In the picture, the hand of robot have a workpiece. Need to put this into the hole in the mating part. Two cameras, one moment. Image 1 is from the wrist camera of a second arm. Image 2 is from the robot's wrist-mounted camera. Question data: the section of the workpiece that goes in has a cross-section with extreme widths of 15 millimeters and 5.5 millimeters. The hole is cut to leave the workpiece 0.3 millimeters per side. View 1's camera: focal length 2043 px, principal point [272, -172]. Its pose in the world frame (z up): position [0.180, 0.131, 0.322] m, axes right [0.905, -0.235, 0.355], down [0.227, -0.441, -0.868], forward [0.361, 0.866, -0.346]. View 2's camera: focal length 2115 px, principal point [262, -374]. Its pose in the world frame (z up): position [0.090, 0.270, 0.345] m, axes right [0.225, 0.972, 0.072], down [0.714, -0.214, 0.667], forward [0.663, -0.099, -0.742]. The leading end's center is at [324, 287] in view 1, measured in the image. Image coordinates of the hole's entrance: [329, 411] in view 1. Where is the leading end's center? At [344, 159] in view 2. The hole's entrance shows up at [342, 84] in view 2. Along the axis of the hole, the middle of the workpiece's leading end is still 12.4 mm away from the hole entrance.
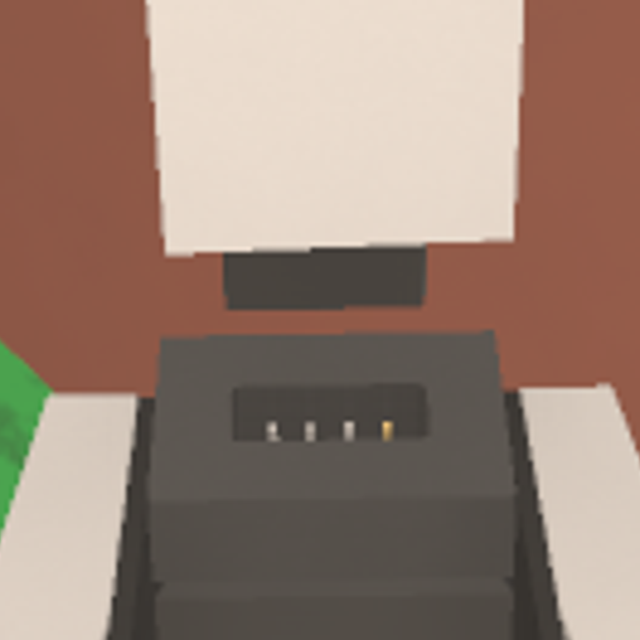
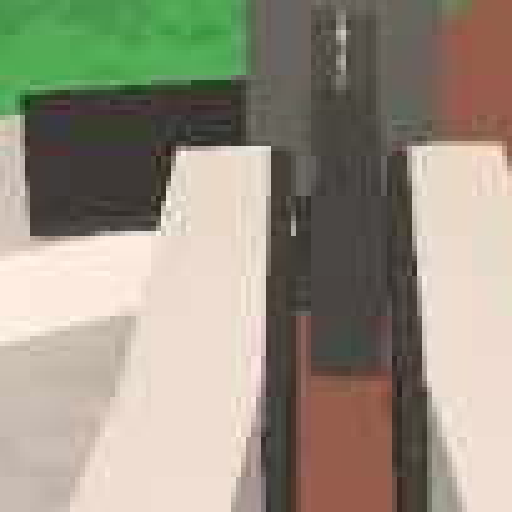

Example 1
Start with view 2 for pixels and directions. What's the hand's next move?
It's lined up and straight, so slide it straight in.
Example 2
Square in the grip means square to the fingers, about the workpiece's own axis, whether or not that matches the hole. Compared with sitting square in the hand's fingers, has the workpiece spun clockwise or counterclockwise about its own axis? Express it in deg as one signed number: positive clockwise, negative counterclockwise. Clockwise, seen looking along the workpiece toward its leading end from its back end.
2
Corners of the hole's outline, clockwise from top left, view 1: [231, 386], [426, 383], [430, 438], [229, 441]
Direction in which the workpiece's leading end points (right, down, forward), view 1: [0.03, 0.89, 0.46]
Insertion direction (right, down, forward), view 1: [0.03, 0.89, 0.46]
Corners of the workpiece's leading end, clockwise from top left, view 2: [314, 84], [378, 85], [374, 233], [311, 232]
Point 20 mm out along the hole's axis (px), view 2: [345, 212]
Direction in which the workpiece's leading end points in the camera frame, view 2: [0.02, -0.33, 0.94]
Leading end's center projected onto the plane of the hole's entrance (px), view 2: [342, 83]
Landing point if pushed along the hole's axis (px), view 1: [327, 411]
